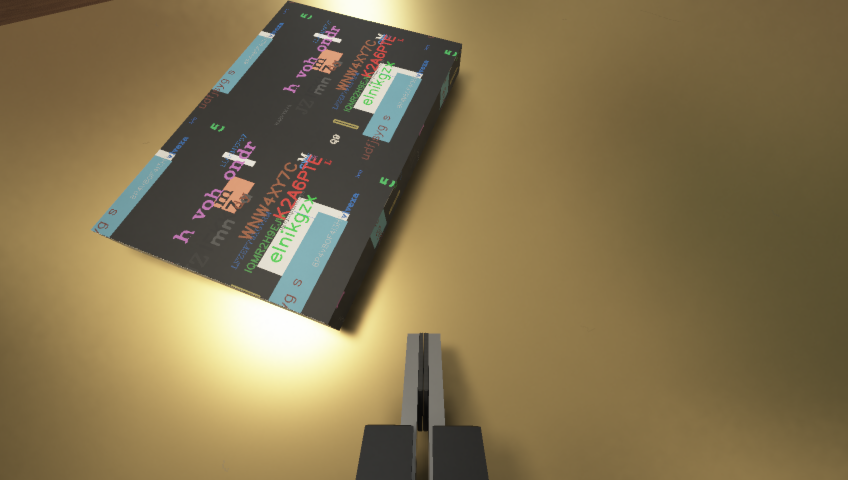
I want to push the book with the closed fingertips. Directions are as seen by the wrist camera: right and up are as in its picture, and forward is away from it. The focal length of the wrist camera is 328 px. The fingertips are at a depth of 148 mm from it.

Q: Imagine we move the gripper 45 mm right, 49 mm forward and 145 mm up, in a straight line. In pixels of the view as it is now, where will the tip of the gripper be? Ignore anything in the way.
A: [498, 82]

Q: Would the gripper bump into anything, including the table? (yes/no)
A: no

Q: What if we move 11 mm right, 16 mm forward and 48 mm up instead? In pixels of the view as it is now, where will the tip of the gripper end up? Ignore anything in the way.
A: [445, 245]

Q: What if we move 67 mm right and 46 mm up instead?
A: [572, 251]

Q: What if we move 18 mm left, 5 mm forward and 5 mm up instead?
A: [384, 337]

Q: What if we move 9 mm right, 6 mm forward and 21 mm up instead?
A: [443, 302]
